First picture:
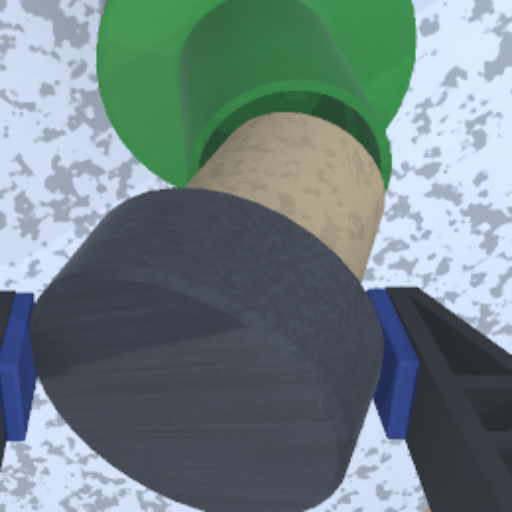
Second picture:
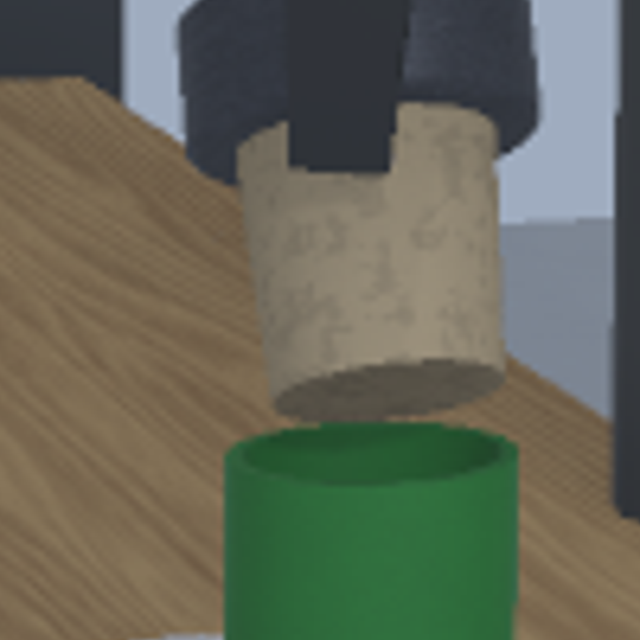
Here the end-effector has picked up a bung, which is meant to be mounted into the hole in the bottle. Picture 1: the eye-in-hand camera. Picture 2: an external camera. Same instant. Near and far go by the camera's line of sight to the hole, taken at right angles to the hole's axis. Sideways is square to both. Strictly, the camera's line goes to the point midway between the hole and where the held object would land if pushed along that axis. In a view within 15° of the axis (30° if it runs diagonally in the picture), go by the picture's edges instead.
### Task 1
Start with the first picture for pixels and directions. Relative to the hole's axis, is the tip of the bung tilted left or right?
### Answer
right
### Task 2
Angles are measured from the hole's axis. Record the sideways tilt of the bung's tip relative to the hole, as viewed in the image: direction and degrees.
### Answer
Right, 27°
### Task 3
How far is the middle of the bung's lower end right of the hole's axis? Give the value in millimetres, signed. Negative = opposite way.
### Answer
1
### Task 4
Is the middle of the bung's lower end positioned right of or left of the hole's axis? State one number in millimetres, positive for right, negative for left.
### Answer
1
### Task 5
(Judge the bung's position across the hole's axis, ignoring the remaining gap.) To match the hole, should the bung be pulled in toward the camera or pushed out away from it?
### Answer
Pushed out
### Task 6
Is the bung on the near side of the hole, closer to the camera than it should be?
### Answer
Yes
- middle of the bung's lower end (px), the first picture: (298, 187)
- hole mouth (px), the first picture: (288, 176)
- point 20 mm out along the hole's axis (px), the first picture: (309, 244)
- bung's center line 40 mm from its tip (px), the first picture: (191, 377)
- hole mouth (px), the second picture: (372, 452)
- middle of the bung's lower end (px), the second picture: (389, 392)
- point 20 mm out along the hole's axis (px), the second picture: (375, 273)
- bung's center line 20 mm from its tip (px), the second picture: (372, 218)
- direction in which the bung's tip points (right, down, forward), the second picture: [0.16, 0.91, -0.37]
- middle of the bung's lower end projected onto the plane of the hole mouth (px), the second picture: (388, 453)
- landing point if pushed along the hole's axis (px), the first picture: (291, 166)
